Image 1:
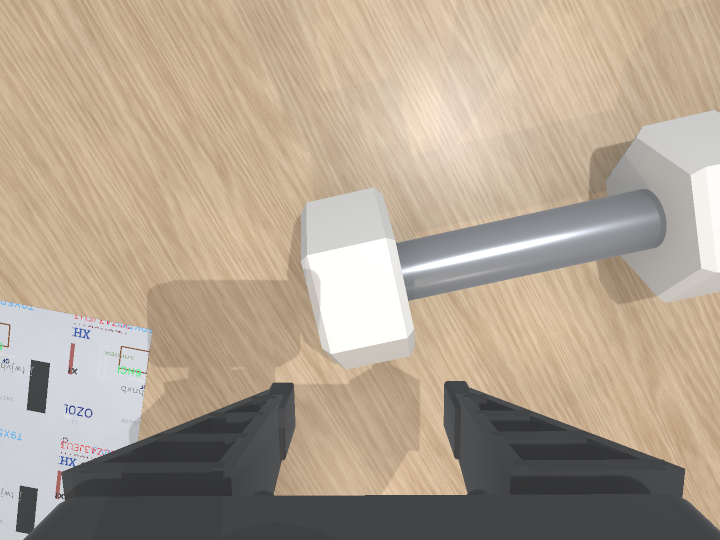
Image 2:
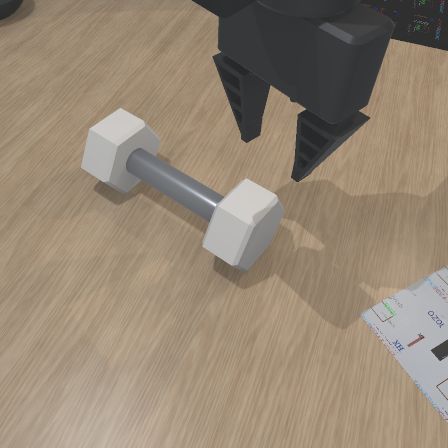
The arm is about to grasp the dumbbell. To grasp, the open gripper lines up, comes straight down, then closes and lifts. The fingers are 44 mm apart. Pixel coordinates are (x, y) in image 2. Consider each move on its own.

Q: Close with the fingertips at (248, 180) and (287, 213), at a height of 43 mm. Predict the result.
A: It slips out of the fingers as they lift.

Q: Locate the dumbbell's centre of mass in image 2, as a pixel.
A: (179, 187)

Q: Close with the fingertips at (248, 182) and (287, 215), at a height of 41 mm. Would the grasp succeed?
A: No
